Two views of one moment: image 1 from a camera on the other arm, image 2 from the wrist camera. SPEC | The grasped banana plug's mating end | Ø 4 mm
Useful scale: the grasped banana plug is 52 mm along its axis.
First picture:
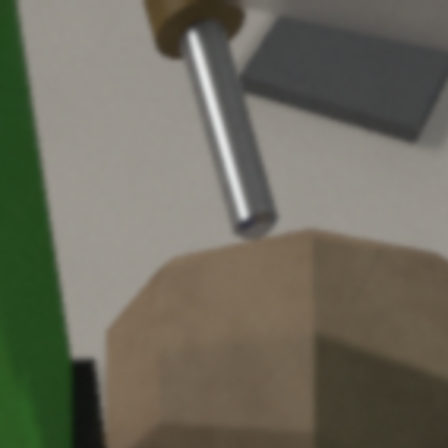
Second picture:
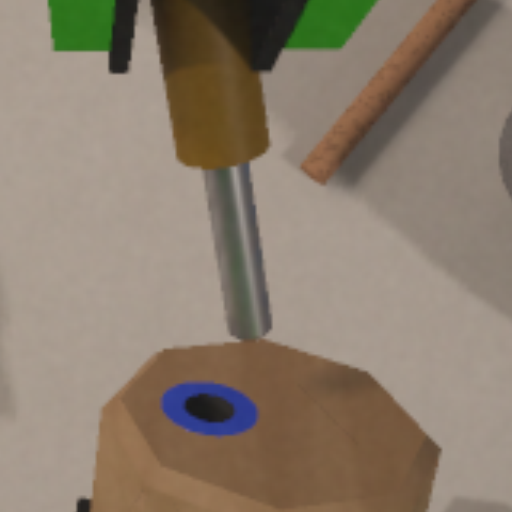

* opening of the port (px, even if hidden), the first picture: (224, 311)
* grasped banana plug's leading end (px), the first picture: (257, 231)
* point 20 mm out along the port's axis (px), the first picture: (223, 77)
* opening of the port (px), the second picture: (209, 408)
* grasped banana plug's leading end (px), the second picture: (251, 333)
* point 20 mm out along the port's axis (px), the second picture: (237, 207)
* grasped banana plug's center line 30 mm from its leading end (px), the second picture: (202, 13)
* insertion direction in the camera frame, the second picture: [-0.08, 0.92, 0.39]
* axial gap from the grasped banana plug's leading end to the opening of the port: 7 mm
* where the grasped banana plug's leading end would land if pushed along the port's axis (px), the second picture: (240, 403)
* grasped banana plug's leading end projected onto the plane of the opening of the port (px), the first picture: (258, 318)
